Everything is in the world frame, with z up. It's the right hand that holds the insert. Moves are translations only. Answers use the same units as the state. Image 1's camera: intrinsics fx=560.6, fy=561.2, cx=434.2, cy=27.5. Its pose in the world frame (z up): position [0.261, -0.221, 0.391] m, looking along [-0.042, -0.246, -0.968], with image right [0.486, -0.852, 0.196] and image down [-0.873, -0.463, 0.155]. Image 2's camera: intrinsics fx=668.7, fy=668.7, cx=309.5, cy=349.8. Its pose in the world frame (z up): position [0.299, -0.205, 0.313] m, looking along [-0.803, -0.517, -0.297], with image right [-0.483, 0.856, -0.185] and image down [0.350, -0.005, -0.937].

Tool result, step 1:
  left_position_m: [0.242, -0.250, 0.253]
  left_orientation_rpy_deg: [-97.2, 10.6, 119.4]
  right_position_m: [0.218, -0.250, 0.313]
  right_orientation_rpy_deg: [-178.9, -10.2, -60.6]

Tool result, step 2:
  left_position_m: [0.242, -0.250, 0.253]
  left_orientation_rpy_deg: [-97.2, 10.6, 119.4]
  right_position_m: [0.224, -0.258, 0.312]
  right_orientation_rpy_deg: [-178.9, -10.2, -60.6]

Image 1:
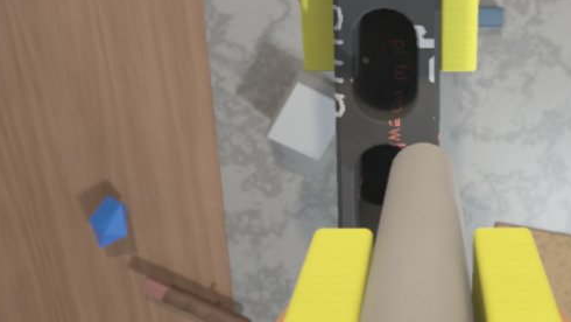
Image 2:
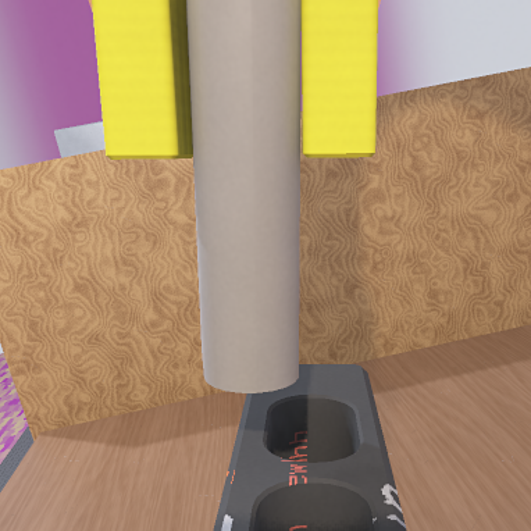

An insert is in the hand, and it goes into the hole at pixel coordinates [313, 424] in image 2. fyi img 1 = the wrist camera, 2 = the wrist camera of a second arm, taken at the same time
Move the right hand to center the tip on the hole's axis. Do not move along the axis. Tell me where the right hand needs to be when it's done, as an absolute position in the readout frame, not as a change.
[0.214, -0.253, 0.310]
